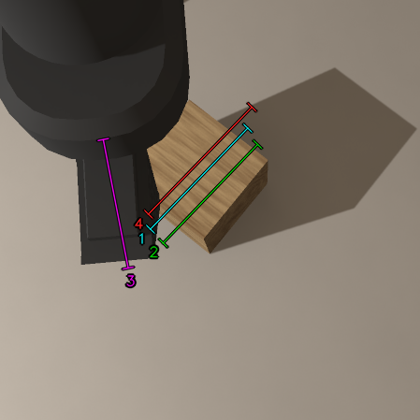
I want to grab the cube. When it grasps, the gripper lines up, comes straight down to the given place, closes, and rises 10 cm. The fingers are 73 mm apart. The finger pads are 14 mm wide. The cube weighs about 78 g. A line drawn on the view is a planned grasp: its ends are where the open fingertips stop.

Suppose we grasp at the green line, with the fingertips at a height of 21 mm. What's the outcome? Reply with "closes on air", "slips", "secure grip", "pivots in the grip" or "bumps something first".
secure grip
